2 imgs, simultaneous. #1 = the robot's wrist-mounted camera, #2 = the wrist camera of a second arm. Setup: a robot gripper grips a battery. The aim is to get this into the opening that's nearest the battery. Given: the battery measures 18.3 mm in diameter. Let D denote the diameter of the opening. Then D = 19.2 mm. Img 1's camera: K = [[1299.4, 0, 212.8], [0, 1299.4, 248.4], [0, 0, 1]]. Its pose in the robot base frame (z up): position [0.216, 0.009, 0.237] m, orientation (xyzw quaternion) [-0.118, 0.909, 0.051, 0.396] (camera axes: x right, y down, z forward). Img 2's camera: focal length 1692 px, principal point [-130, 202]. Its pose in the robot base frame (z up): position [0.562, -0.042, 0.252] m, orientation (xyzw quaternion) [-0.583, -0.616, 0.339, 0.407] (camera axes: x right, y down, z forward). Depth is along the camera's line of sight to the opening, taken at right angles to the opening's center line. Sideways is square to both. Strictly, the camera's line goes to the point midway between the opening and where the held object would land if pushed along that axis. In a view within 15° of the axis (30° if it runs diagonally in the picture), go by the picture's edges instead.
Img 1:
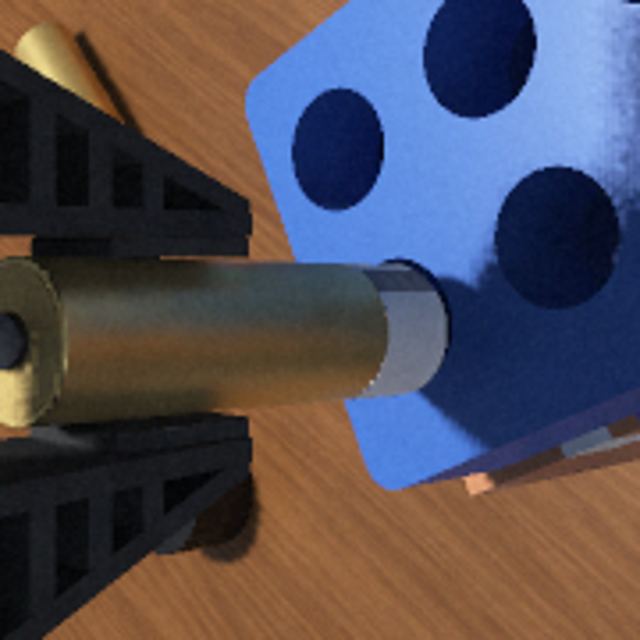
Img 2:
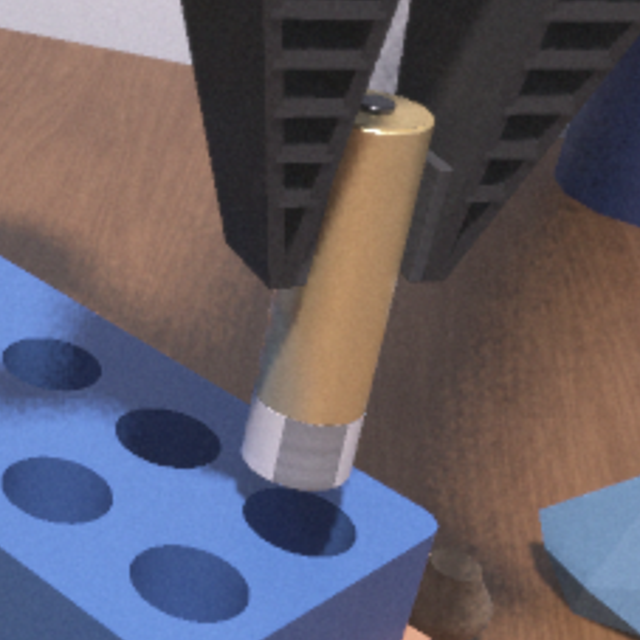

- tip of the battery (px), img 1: [395, 329]
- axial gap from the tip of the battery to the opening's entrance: 8.3 mm
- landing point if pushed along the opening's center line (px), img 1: [431, 327]
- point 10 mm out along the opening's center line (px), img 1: [355, 325]

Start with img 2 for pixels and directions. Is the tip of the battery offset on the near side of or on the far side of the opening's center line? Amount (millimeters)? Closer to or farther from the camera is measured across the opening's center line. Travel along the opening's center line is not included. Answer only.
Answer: far side, 5.0 mm
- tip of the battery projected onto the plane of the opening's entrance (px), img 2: [284, 500]
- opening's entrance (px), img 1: [399, 323]
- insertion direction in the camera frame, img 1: [0.73, 0.00, 0.68]
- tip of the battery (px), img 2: [295, 460]
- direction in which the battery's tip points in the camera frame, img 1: [0.72, 0.02, 0.70]
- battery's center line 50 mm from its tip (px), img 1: [121, 338]

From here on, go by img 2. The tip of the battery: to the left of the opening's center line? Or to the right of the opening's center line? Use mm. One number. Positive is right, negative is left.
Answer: -3.2

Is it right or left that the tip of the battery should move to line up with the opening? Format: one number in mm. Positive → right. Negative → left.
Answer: 3.2

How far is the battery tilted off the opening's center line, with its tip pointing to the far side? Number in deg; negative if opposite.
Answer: 0
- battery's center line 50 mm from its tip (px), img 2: [354, 196]

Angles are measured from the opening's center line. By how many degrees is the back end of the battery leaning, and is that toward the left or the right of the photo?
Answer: 2°, toward the left.

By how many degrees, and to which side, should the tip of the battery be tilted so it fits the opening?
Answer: 2° to the left
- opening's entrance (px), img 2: [299, 521]
